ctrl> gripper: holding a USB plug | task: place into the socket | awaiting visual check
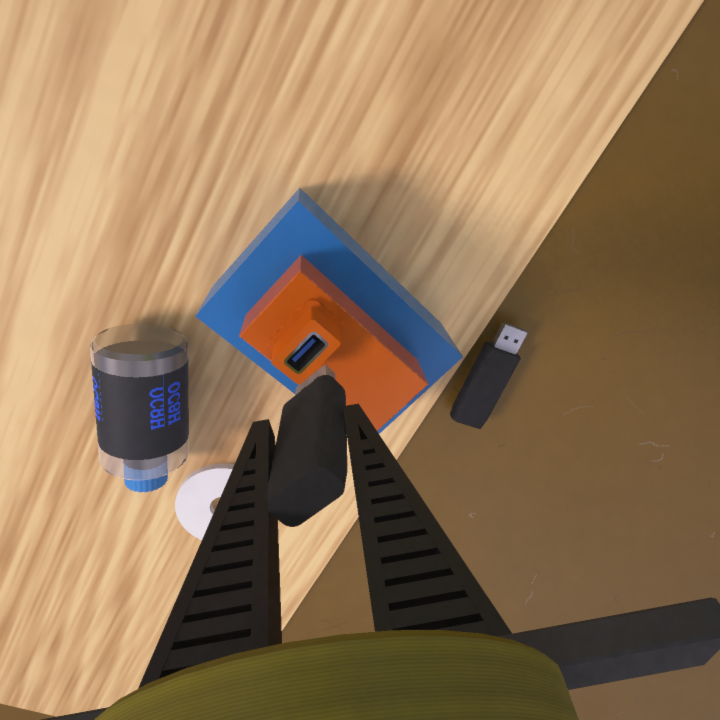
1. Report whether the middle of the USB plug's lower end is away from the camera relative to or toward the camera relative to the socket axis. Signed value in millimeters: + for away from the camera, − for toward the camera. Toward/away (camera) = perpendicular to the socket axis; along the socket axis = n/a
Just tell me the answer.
3.7
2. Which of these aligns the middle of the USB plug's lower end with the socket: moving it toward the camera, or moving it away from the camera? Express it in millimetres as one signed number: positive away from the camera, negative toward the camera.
-3.7
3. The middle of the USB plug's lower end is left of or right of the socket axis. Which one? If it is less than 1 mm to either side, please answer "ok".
Right
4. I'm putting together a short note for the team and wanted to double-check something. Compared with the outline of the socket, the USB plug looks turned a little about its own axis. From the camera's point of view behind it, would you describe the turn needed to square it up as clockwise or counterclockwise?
Counterclockwise
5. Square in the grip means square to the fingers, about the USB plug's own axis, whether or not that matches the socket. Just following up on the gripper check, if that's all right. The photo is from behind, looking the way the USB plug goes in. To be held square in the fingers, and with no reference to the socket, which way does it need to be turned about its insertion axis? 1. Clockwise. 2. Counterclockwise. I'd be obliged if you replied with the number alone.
1
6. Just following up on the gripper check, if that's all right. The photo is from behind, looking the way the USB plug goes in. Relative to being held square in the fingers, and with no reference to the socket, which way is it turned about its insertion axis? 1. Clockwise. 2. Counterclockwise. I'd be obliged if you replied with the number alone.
2
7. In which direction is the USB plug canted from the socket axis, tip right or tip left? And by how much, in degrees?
Right, 3 deg
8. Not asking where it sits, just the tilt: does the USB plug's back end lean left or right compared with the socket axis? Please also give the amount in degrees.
Left, 3 deg
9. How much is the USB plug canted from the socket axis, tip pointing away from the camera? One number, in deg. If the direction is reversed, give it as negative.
-1
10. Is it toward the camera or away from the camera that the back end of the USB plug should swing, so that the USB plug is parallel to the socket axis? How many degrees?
Toward, 1 deg
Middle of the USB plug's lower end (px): (315, 380)
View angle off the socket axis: 23 deg
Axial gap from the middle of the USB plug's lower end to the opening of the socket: 12.0 mm
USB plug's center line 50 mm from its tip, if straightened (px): (318, 485)
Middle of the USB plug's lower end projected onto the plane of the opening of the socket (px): (315, 364)
